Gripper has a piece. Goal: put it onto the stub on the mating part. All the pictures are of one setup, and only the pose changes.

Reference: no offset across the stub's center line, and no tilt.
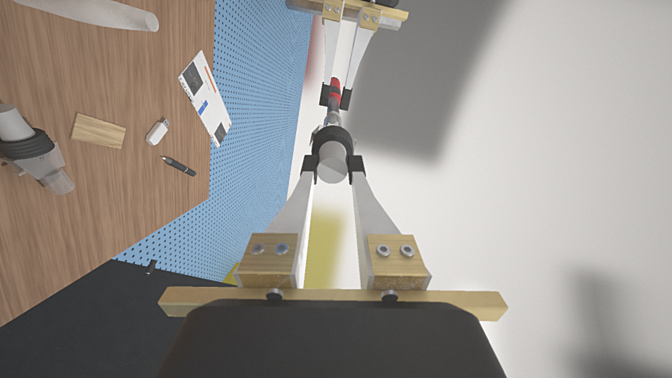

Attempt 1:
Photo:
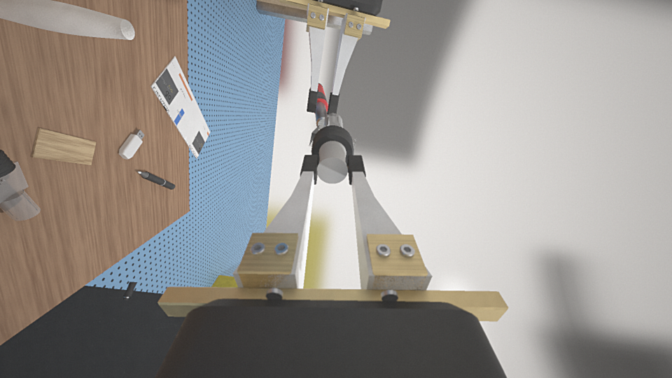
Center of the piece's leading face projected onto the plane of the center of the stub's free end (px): [332, 119]

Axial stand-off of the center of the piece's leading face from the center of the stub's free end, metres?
Can't tell exactly at this size: about 0.0000 to 0.0220 m. A closer look would settle it.

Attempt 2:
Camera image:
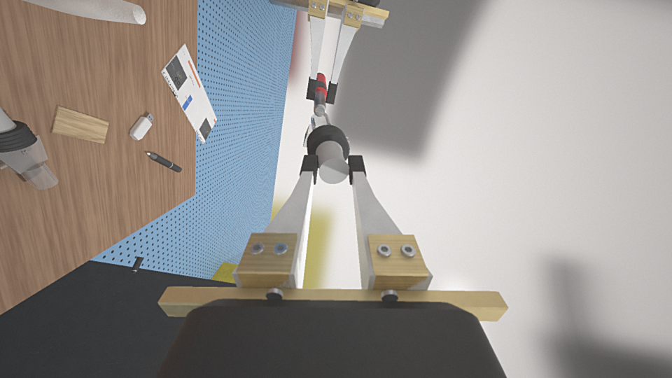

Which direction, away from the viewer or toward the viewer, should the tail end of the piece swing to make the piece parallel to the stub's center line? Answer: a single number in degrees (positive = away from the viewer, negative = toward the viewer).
-1.0
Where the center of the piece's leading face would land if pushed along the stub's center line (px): [319, 111]

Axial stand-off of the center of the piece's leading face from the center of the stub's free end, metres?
Can't tell exactly at this size: about 0.0150 to 0.0410 m. A closer look would settle it.
